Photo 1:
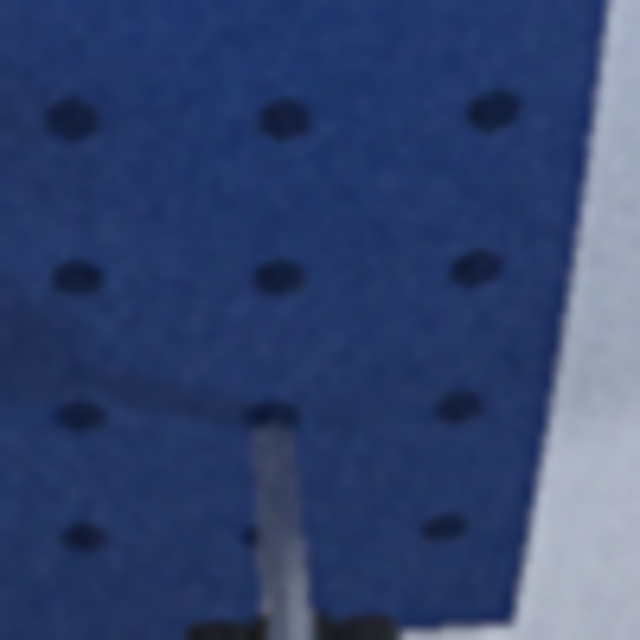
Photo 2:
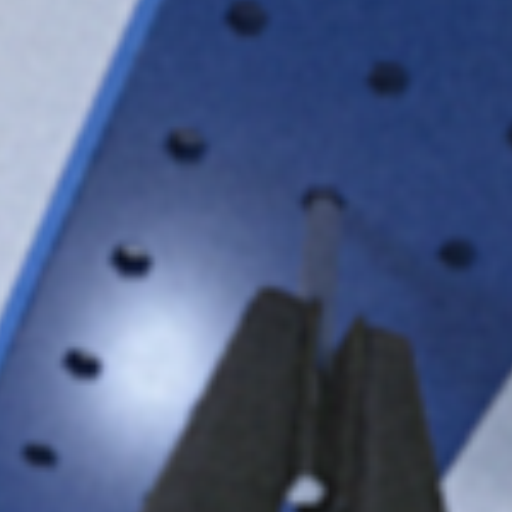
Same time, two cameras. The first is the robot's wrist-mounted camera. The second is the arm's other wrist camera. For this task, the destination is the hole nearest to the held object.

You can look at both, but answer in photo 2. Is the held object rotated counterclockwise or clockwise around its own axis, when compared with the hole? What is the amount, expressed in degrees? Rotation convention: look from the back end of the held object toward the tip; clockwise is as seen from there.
Unclear from this view: somewhere between 11 degrees clockwise and 30 degrees counterclockwise. A closer look or another angle would help.
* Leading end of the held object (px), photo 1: (272, 437)
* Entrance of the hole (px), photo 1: (271, 418)
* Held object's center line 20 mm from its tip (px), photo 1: (285, 606)
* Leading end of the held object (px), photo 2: (323, 211)
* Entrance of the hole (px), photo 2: (323, 203)
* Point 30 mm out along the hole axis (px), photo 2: (311, 369)
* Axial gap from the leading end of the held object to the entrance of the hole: 2 mm
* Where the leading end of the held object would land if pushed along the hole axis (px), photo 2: (324, 201)
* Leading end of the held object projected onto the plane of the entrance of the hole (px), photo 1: (271, 420)
